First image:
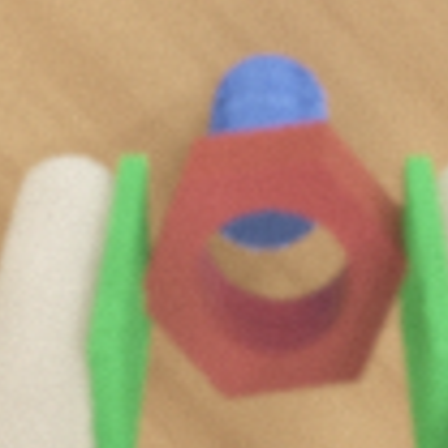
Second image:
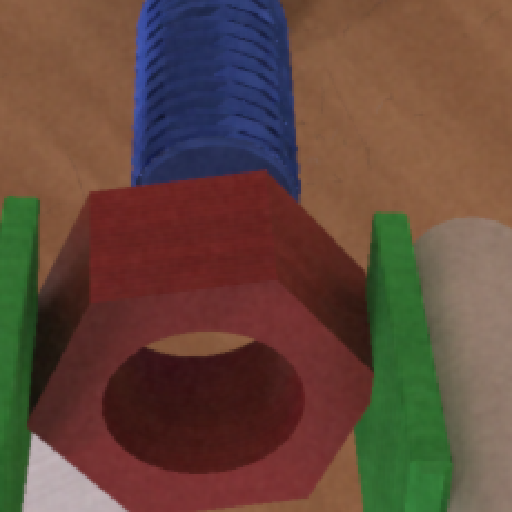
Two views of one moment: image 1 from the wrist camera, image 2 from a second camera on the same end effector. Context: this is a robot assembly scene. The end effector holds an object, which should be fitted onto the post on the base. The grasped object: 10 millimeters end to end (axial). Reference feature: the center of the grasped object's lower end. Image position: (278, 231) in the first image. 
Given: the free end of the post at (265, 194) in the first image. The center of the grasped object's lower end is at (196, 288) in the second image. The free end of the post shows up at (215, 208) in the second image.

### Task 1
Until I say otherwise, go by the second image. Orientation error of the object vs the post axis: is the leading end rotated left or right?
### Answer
left
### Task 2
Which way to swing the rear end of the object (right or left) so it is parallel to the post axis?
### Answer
left
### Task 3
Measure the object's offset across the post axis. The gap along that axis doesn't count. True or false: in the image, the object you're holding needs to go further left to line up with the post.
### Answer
False
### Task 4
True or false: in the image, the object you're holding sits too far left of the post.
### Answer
True
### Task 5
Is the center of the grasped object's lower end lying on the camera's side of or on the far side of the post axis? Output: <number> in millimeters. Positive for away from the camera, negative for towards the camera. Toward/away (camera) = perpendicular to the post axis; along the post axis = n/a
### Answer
0
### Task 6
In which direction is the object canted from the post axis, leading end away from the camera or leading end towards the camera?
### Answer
towards
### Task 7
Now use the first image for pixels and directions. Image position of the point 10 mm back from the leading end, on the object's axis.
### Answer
(272, 281)
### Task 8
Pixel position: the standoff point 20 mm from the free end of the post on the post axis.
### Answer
(260, 298)
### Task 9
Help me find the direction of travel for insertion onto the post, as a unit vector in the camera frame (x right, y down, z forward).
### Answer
[0.01, -0.27, 0.96]
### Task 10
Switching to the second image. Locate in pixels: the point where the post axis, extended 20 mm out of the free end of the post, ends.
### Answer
(219, 418)
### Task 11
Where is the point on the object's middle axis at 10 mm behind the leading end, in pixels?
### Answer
(203, 402)
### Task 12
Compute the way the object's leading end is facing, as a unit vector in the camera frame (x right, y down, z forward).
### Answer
[-0.04, -0.56, 0.83]
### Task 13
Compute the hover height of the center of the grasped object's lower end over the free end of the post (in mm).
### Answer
8 mm
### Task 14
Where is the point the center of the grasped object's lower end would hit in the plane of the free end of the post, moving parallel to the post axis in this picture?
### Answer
(196, 209)
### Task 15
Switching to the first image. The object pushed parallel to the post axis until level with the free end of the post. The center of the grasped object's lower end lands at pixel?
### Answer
(279, 192)
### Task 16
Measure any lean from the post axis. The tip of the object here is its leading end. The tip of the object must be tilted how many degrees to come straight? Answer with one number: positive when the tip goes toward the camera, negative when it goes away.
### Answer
+2°
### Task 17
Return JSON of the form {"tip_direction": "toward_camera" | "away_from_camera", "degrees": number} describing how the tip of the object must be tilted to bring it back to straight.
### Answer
{"tip_direction": "toward_camera", "degrees": 2}
